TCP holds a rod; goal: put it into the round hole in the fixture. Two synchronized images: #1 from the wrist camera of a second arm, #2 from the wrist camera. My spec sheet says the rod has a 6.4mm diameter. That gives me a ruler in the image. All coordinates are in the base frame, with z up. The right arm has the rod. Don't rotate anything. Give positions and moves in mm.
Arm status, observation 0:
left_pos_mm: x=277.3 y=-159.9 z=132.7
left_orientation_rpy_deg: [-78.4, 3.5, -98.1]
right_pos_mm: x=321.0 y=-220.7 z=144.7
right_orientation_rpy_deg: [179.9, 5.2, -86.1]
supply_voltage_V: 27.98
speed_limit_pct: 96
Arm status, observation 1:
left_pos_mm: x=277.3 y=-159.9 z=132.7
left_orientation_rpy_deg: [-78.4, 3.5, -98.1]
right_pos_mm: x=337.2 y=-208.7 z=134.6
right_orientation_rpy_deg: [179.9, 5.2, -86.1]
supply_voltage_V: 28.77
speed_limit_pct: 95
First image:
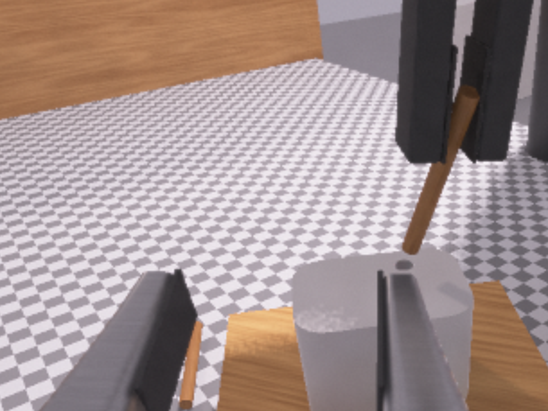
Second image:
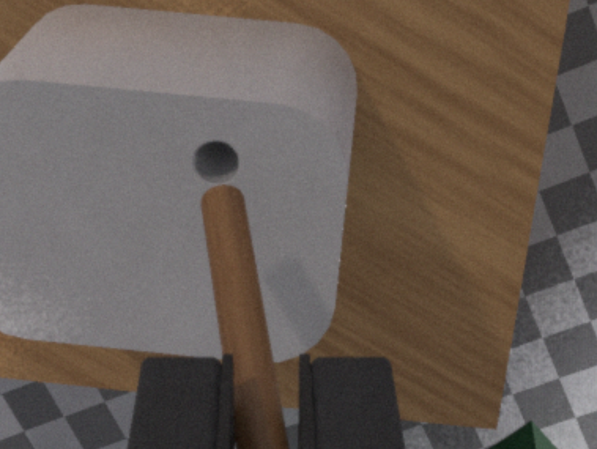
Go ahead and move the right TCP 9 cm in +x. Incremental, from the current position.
x=90.0 y=0.0 z=0.0
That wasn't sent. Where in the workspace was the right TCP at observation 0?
x=321.0 y=-220.7 z=144.7
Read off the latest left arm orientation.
[-78.4, 3.5, -98.1]
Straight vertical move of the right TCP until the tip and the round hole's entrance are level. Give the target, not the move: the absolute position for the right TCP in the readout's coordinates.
x=337.2 y=-208.7 z=126.3
